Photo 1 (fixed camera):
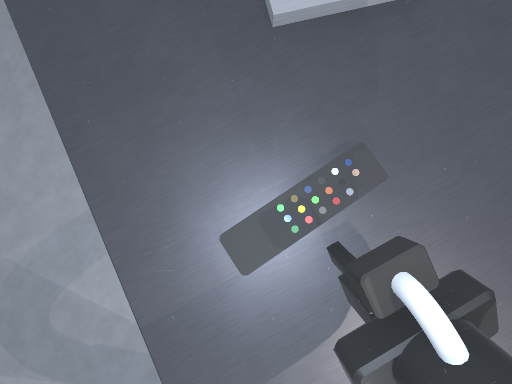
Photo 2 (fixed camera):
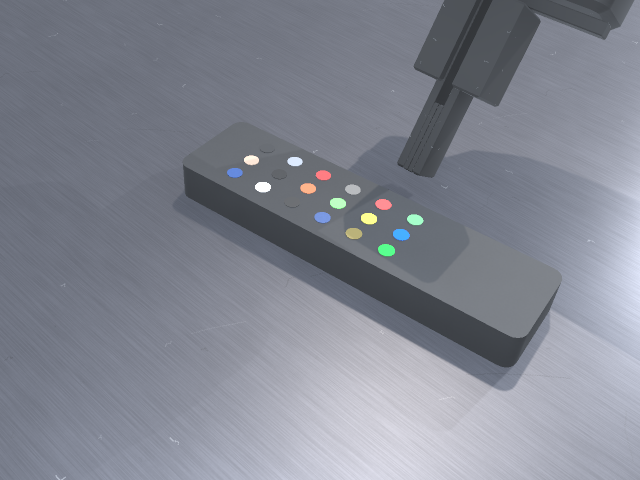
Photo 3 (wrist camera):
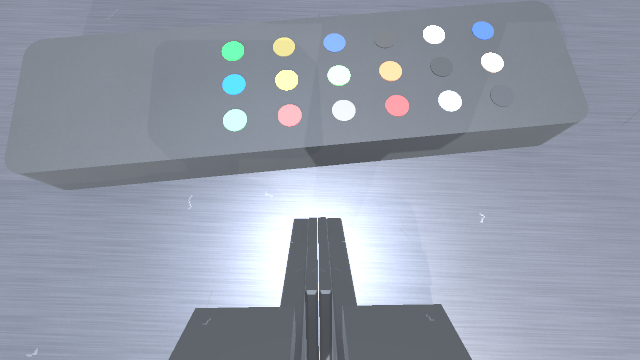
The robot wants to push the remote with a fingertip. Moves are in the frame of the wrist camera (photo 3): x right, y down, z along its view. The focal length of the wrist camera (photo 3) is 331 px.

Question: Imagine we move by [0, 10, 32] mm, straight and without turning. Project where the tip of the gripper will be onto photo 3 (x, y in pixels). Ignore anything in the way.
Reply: [318, 256]

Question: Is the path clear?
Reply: No.

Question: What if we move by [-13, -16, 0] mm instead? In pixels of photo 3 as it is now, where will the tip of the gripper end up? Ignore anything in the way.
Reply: [270, 191]

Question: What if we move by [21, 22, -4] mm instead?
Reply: [394, 333]
